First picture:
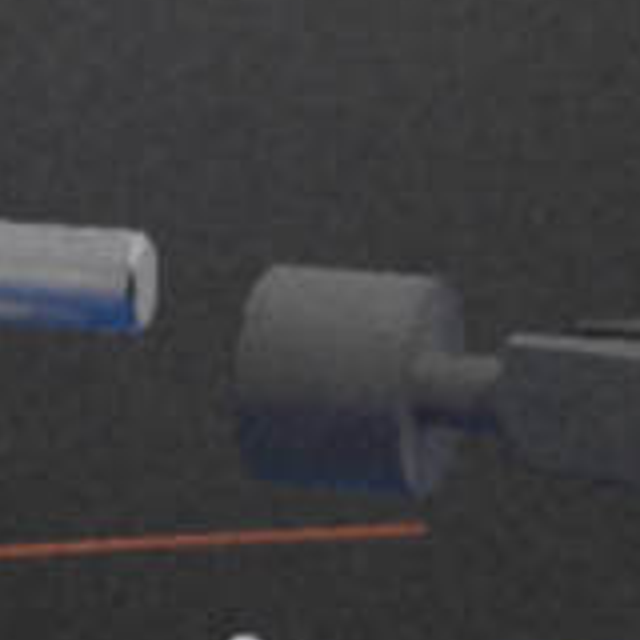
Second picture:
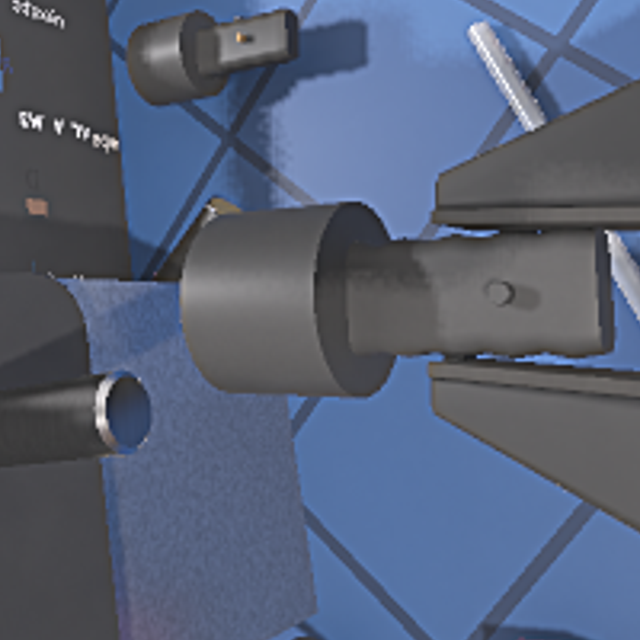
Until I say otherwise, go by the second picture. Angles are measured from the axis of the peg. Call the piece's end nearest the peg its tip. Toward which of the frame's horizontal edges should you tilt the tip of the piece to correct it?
Toward the bottom edge

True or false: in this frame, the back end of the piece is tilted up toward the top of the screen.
False

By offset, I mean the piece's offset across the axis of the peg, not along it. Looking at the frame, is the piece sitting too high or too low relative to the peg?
Too high

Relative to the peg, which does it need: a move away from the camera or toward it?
toward

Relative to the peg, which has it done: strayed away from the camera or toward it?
away

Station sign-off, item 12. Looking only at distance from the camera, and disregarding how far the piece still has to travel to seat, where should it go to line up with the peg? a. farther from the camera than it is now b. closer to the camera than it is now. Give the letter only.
b
